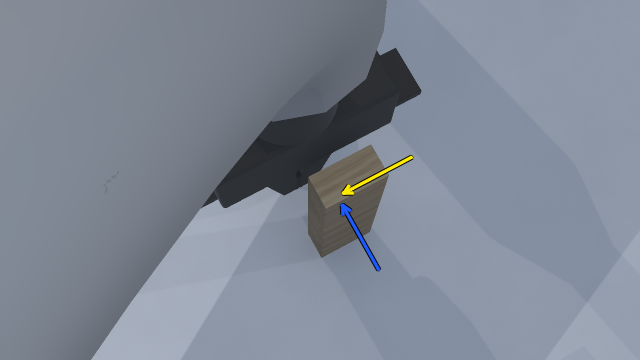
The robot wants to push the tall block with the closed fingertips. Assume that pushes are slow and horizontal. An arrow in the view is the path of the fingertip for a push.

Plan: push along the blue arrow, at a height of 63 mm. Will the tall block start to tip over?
Yes
